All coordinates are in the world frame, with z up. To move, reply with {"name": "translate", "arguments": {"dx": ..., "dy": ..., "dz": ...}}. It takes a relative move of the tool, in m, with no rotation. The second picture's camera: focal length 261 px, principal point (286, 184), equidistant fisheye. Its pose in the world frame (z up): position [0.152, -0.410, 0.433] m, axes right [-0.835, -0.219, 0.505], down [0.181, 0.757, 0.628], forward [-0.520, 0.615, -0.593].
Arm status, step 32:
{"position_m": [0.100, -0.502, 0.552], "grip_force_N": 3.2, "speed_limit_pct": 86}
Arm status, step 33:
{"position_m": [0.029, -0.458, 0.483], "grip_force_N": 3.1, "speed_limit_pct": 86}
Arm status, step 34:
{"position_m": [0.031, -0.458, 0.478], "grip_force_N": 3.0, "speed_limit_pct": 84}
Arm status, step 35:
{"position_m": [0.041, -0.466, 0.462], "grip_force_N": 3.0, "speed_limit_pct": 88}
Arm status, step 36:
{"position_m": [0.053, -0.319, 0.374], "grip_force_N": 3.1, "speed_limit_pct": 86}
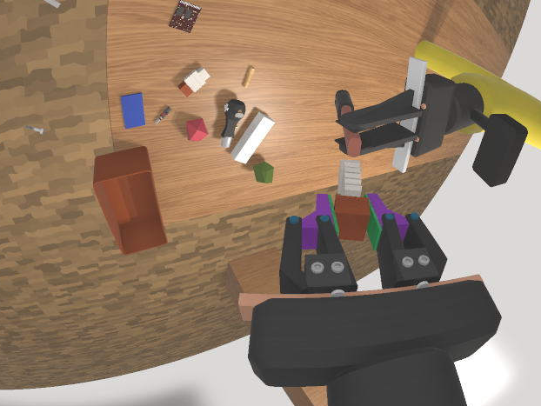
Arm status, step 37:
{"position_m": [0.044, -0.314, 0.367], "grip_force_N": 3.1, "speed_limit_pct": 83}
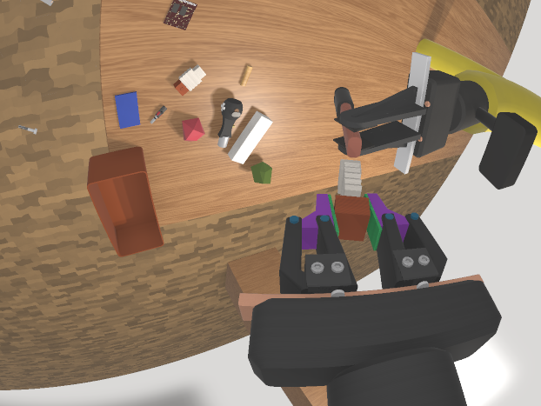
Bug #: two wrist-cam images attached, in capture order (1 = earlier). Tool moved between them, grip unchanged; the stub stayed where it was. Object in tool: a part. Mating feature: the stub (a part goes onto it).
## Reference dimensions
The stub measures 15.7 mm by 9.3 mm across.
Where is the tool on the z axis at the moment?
0.367 m
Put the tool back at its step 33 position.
{"name": "translate", "arguments": {"dx": -0.015, "dy": -0.144, "dz": 0.116}}
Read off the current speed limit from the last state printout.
83%
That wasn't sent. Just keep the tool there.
{"name": "translate", "arguments": {"dx": 0.000, "dy": 0.000, "dz": 0.000}}
